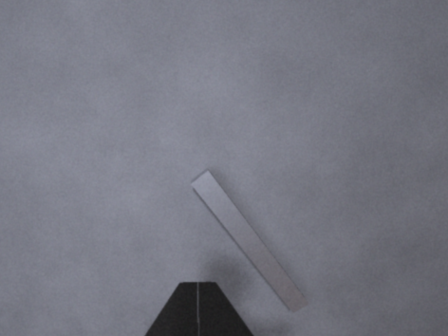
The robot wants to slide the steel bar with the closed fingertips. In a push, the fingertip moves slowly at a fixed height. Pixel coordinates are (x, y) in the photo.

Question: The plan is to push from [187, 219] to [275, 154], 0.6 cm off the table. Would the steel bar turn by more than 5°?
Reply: Yes
